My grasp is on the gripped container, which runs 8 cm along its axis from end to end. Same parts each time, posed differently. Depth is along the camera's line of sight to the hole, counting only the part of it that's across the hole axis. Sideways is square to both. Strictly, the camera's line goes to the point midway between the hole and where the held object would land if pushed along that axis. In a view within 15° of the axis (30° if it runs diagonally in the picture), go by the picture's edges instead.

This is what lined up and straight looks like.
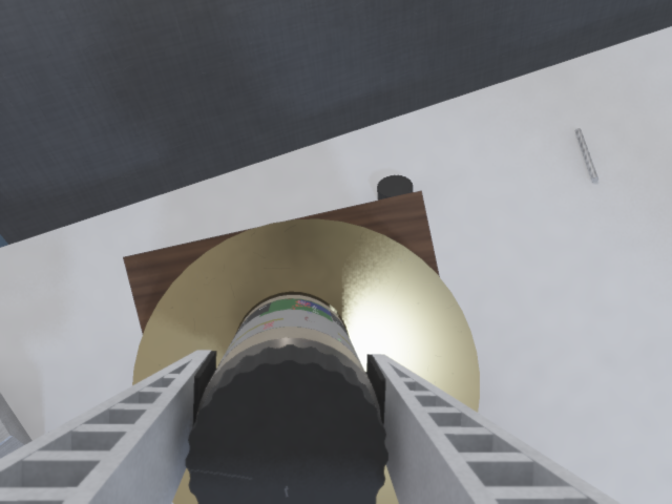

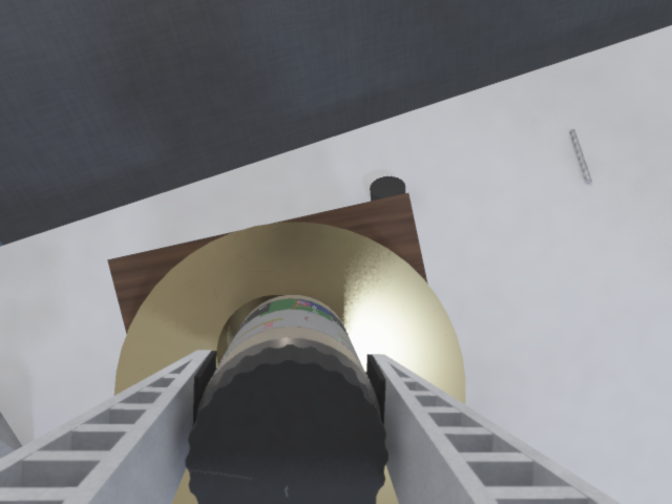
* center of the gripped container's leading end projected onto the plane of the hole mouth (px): (292, 350)
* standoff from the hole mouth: 1.2 mm

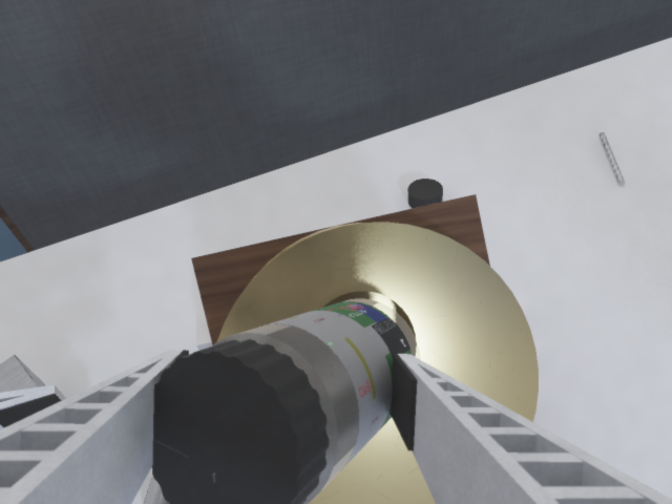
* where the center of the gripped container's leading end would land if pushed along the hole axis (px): (360, 346)
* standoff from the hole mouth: 13.6 mm

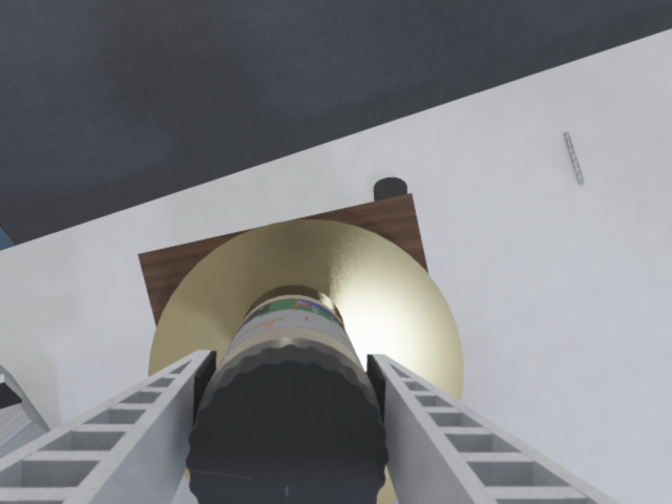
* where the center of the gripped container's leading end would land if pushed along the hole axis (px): (292, 337)
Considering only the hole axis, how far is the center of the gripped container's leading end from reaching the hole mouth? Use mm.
Unclear when looking along the axis: roughly 8 to 29 mm. A look from the side would help.

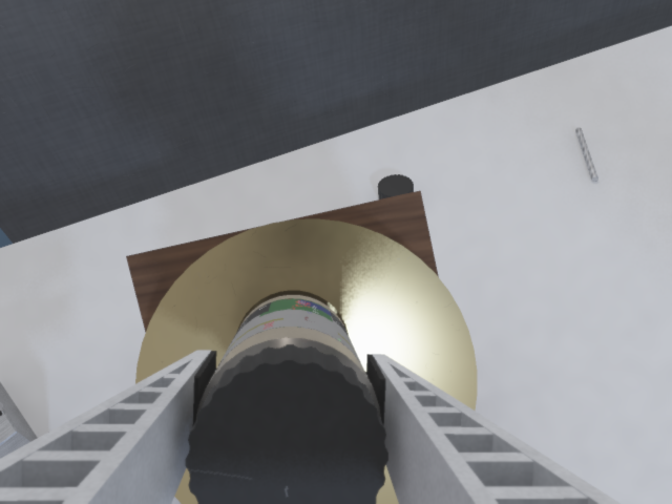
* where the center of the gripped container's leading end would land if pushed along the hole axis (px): (292, 347)
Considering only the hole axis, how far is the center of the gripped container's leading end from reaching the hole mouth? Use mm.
Unclear when looking along the axis: roughly 0 to 13 mm. A look from the side would help.

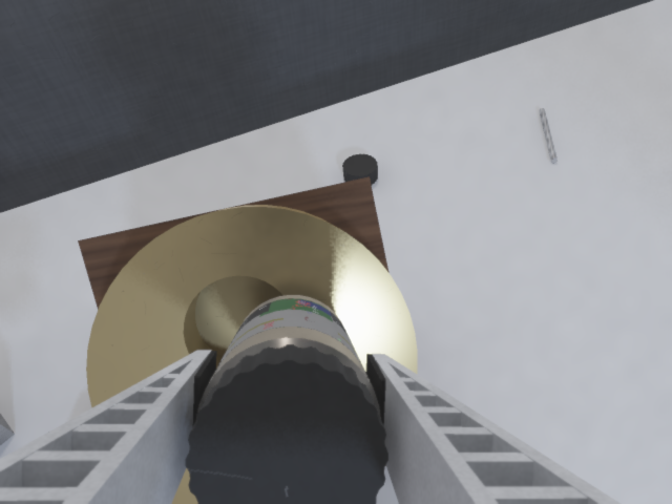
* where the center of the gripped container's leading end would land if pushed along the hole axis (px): (291, 338)
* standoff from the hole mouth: 14.9 mm

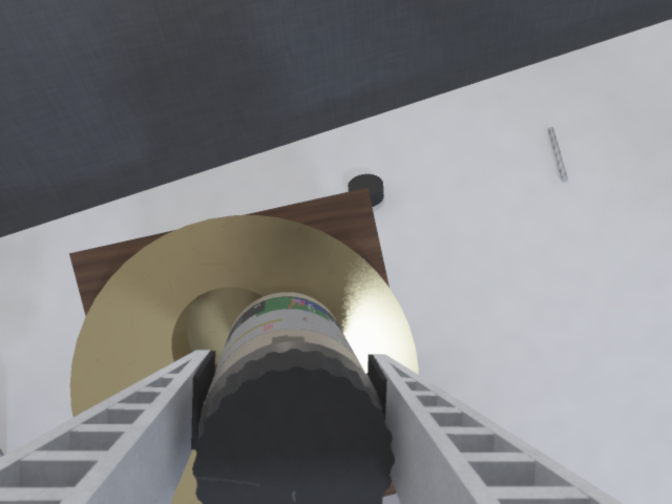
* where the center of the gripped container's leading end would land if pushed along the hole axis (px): (286, 344)
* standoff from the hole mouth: 5.5 mm

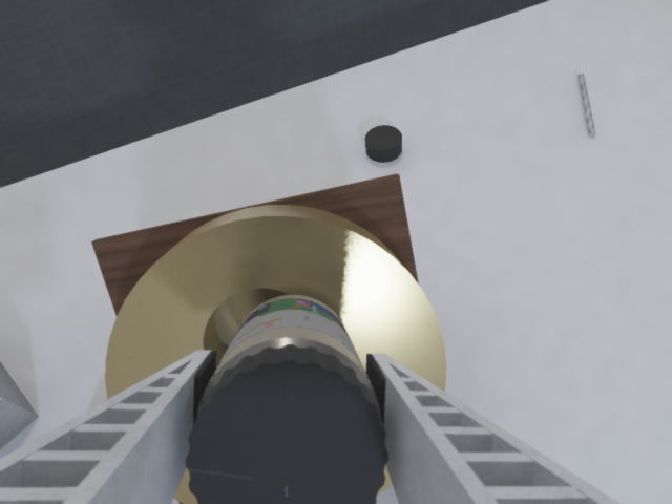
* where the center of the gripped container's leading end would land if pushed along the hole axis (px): (292, 344)
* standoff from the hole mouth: 5.5 mm
